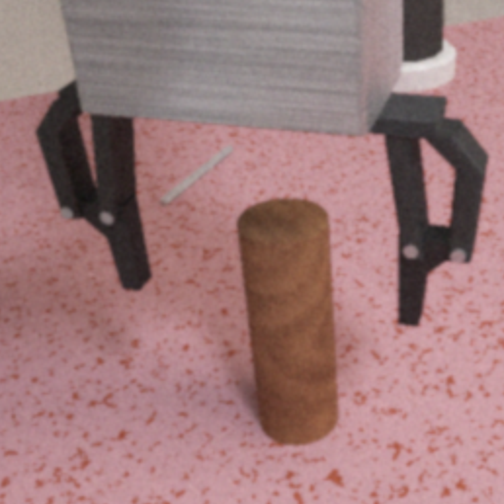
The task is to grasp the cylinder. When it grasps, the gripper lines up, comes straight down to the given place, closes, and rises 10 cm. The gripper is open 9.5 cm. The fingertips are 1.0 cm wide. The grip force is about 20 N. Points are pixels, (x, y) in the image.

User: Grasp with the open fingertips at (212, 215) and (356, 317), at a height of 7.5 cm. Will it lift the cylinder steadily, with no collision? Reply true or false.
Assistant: true
